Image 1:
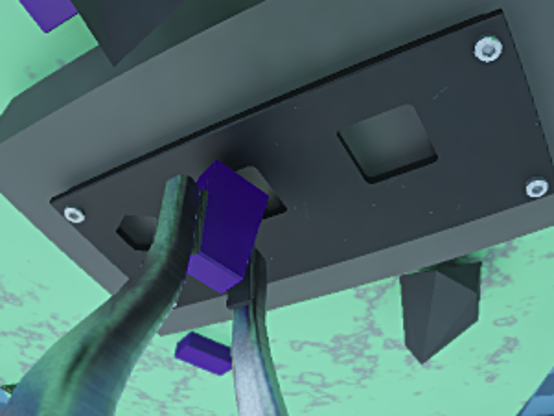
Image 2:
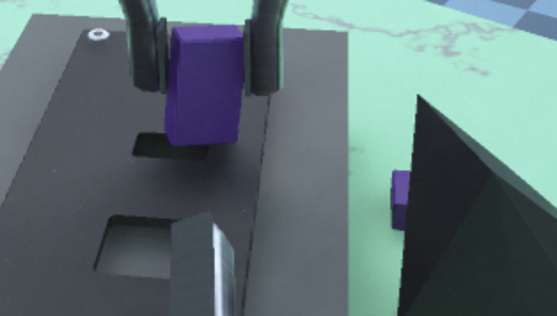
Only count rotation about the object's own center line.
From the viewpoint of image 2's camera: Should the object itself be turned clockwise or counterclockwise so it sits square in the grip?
clockwise
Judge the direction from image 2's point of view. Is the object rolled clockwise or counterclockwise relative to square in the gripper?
counterclockwise
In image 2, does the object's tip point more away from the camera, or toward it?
away
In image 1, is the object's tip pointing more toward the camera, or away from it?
away
